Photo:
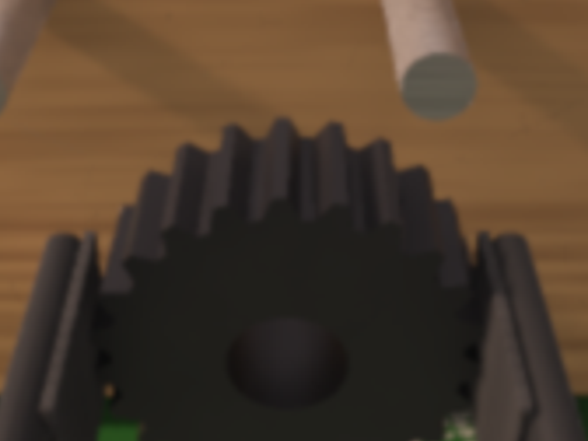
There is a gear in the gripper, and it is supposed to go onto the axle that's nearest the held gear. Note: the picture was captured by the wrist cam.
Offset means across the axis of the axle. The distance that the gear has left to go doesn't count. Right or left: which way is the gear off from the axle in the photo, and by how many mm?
Left, 22 mm

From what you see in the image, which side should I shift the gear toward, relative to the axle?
The right

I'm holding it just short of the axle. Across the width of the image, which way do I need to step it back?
To the right.

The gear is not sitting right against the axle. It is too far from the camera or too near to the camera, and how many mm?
Too far from the camera, by 1 mm.
